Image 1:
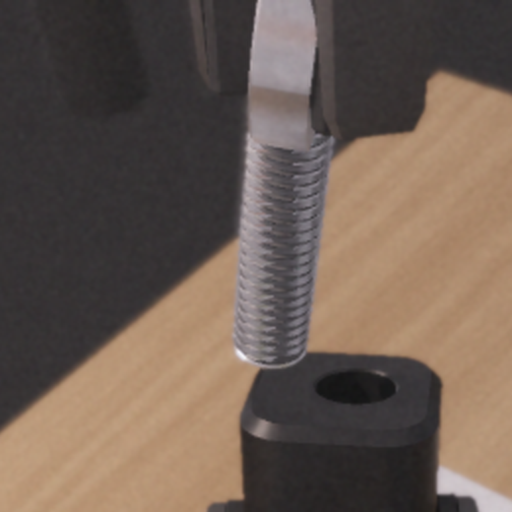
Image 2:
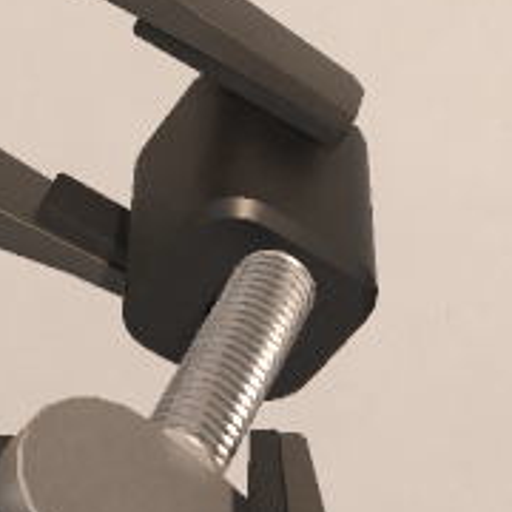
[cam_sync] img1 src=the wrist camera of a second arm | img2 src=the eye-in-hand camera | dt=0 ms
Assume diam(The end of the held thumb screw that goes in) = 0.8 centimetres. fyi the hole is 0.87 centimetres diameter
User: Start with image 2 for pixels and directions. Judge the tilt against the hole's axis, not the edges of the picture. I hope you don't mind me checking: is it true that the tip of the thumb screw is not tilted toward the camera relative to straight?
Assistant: Yes
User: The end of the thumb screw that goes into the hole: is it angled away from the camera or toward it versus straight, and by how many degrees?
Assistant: Away from the camera, 2°
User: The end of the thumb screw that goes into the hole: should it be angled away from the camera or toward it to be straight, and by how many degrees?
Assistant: Toward the camera, 2°
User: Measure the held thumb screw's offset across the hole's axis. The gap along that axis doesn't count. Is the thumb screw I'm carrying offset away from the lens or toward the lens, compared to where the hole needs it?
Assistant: It's offset toward the lens.
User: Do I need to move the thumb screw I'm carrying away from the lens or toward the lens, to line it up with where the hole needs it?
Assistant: I need to move it away from the lens.
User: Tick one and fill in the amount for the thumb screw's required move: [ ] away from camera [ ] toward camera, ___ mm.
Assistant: Away from camera, 8.8 mm
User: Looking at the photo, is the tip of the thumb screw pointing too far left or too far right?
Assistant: It's pointing too far right.
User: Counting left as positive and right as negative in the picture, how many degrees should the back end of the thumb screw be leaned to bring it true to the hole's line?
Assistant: -18°
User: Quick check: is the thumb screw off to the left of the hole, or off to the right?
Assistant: It's off to the right.
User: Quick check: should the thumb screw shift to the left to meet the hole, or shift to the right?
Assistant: It should shift to the left.
